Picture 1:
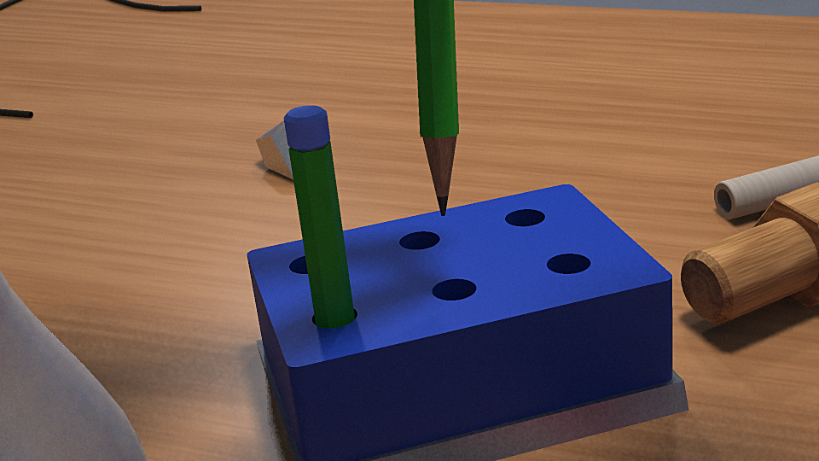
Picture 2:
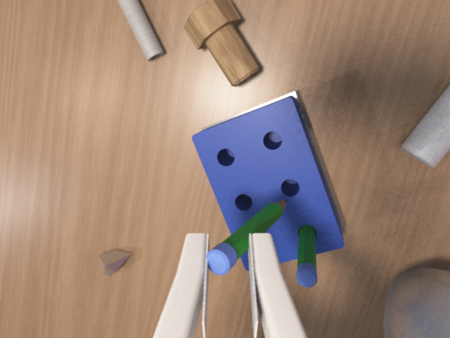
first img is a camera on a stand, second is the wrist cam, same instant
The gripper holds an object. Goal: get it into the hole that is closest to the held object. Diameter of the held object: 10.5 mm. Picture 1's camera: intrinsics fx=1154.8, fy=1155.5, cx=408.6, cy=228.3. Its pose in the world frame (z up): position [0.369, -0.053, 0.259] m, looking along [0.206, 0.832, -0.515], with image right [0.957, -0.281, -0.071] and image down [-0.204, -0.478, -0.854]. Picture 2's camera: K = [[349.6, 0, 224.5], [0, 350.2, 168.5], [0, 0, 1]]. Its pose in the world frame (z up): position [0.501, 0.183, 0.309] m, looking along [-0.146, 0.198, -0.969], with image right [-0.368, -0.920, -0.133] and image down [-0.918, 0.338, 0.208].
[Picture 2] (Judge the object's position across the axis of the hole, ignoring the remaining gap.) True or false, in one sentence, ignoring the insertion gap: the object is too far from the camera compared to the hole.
True, it is too far from the camera.
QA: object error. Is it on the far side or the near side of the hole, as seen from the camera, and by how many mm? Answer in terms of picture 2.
Far side, 1 mm
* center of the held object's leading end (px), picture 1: (443, 215)
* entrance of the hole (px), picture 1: (454, 289)
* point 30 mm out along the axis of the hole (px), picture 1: (444, 187)
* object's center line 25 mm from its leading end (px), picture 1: (439, 120)
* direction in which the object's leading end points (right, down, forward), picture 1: [0.05, 0.98, 0.20]
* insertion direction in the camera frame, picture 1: [0.10, 0.90, 0.43]
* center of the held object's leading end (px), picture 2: (286, 200)
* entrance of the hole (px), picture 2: (290, 187)
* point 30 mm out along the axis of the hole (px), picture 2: (287, 203)
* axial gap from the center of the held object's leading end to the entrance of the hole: 22 mm
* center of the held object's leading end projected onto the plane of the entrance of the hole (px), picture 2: (288, 189)
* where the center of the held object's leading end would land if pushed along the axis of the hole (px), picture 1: (450, 287)
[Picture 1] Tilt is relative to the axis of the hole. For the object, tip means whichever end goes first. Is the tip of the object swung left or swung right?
It's swung left.
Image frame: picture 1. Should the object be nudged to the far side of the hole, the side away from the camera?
No
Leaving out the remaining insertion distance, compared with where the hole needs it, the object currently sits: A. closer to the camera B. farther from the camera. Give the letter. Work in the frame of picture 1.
B
